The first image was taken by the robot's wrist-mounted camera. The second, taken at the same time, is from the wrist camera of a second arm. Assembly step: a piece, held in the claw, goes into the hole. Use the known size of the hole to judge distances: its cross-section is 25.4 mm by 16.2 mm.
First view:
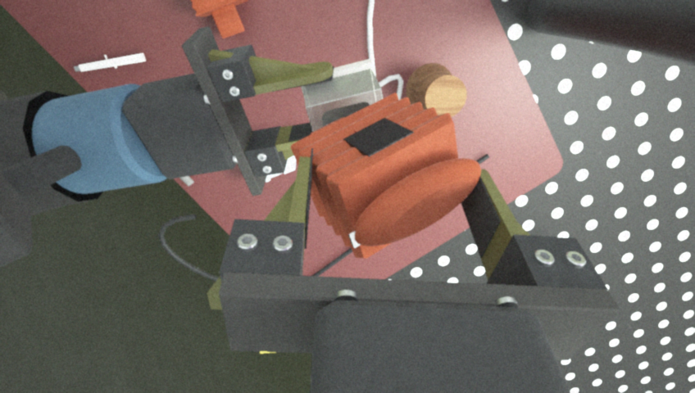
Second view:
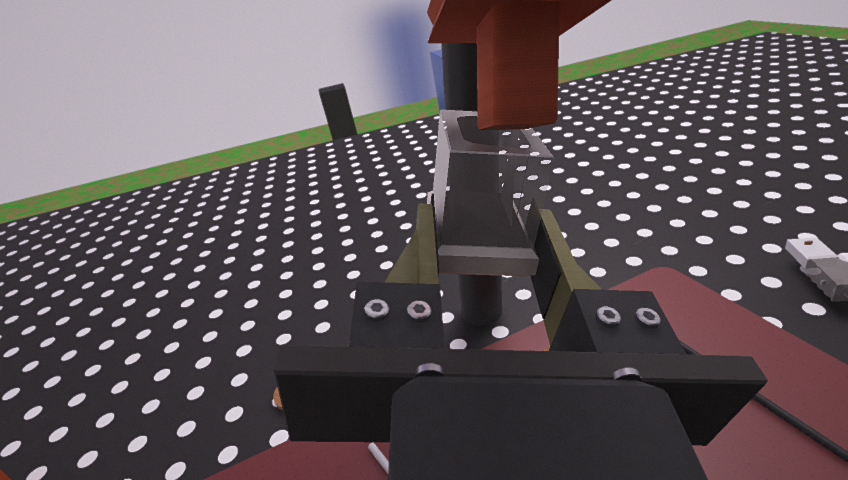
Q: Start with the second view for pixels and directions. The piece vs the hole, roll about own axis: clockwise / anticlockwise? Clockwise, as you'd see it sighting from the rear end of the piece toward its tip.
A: Anticlockwise
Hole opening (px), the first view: (348, 122)
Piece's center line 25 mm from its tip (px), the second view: (513, 13)
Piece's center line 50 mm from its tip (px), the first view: (393, 182)
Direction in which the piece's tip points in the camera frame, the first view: [-0.46, -0.42, 0.78]
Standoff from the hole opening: 3.9 mm
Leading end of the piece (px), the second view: (513, 127)
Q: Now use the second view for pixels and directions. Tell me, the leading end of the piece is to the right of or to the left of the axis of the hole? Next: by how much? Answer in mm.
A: Right, 5.3 mm
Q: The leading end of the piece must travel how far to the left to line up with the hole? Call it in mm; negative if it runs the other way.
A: 5.3
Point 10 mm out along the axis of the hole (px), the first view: (351, 133)
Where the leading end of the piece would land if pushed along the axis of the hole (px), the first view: (330, 133)
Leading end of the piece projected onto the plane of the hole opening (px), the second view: (510, 142)
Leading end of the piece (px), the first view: (331, 138)
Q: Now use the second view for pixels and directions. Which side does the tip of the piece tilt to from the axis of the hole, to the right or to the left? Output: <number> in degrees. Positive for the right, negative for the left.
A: 9
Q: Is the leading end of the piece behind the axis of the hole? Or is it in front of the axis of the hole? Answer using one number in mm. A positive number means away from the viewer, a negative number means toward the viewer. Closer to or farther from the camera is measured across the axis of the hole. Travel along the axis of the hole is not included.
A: -8.3
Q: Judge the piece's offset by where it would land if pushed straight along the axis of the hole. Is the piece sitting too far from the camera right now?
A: No
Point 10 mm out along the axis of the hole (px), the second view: (496, 90)
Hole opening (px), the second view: (491, 129)
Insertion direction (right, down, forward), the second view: [-0.07, 0.85, 0.52]
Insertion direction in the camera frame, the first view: [-0.13, -0.62, 0.78]
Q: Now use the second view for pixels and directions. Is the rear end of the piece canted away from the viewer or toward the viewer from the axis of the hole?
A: Away
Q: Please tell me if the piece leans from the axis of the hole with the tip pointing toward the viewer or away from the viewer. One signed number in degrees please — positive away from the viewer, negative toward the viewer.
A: -20
